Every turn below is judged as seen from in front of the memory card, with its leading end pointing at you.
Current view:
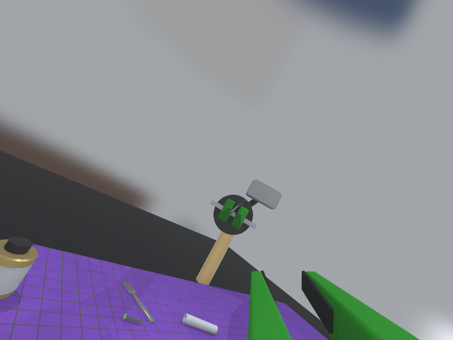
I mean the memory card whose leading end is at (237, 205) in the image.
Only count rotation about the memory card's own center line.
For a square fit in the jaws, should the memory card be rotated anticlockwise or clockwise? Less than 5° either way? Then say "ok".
Anticlockwise
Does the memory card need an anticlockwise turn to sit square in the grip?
Yes
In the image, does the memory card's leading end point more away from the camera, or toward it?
Toward
